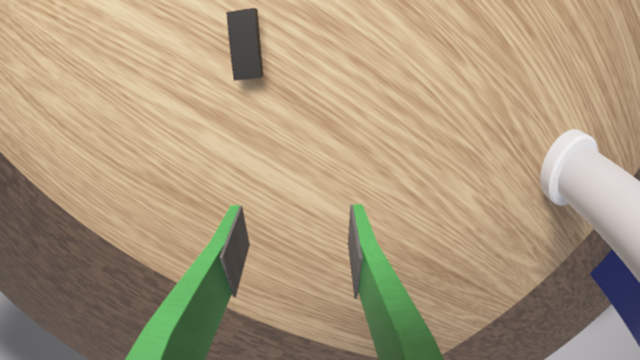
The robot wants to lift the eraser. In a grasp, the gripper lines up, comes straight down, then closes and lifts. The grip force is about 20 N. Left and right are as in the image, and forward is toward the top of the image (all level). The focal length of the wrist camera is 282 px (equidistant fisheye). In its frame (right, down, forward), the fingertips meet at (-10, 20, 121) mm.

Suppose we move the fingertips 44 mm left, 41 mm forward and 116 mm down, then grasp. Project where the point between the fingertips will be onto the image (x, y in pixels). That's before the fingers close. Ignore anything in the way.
(248, 86)

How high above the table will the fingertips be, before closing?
6 mm

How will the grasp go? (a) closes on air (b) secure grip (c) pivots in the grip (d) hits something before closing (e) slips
b
